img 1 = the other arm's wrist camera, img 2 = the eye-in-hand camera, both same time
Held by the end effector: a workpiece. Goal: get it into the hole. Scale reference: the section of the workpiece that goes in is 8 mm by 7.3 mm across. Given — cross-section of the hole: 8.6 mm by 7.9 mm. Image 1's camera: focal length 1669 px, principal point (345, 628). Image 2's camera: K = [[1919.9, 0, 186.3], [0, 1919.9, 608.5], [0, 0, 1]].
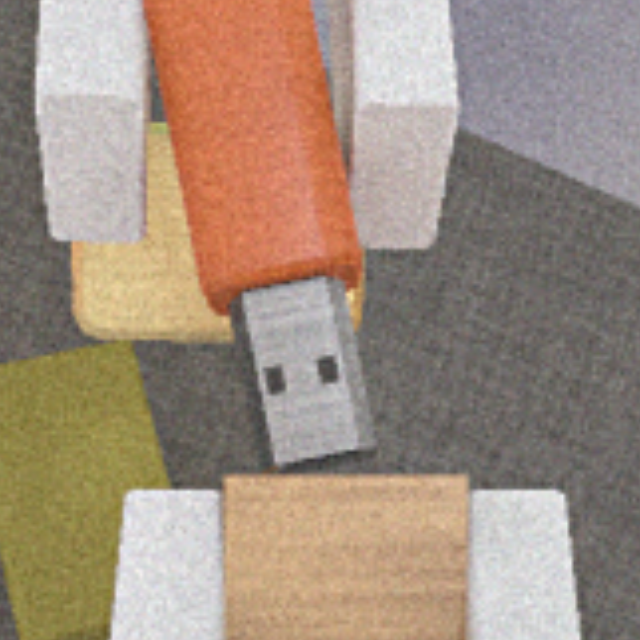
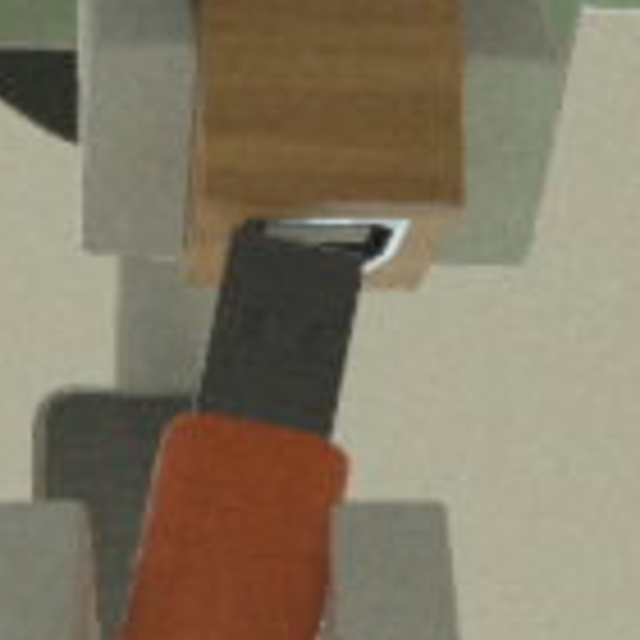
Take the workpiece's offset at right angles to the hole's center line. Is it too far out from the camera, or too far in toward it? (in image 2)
Too far in toward the camera, 1.7 mm.
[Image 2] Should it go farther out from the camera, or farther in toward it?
Farther out from the camera, 1.7 mm.
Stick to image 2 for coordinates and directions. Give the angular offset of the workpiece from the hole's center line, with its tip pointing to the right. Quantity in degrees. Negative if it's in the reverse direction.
11
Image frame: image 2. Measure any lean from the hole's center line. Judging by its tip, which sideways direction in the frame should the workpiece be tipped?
Left
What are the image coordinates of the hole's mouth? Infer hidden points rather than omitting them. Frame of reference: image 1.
(345, 485)
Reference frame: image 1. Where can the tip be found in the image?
(319, 465)
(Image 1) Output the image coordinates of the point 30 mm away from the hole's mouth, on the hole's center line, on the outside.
(345, 38)
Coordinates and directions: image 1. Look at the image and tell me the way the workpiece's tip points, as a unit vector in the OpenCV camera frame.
[0.20, 0.98, 0.01]
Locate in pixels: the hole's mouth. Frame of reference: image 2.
(316, 247)
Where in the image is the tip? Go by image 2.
(291, 260)
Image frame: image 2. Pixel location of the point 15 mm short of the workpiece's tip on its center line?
(244, 499)
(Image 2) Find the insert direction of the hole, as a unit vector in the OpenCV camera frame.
[0.00, -0.98, 0.18]
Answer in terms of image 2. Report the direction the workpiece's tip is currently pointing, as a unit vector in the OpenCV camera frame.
[0.20, -0.96, 0.19]
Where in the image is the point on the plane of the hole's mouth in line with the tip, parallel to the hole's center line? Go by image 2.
(291, 237)
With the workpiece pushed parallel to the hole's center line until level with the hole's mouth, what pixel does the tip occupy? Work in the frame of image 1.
(319, 487)
